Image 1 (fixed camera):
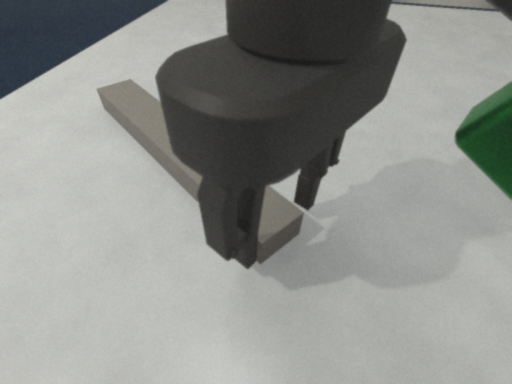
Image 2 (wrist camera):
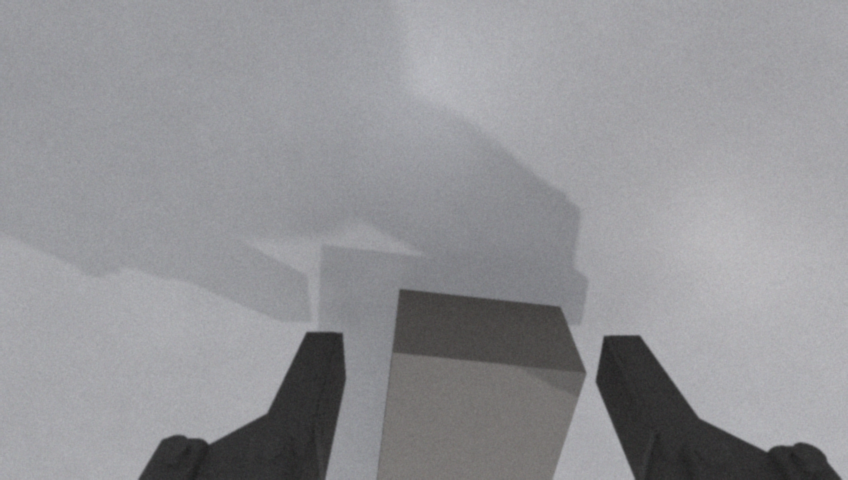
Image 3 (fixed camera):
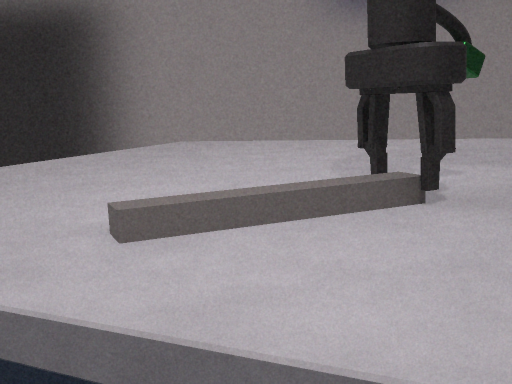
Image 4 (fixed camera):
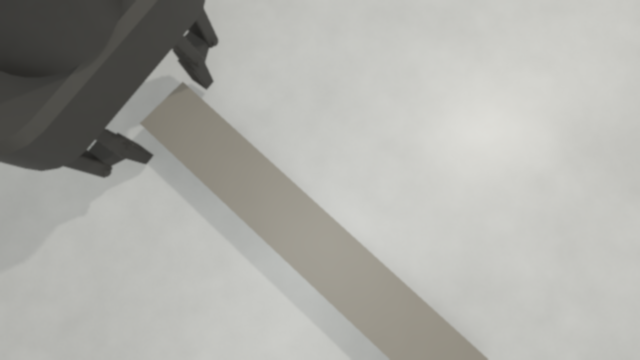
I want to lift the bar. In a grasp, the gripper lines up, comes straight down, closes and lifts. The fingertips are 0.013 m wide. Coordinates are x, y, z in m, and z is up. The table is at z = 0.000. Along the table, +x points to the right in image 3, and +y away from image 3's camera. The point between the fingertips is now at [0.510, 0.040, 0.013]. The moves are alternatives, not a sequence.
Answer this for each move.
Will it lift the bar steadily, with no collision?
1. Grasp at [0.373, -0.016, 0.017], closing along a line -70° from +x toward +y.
Yes.
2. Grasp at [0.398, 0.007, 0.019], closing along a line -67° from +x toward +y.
No.
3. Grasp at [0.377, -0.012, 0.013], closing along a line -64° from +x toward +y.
Yes.
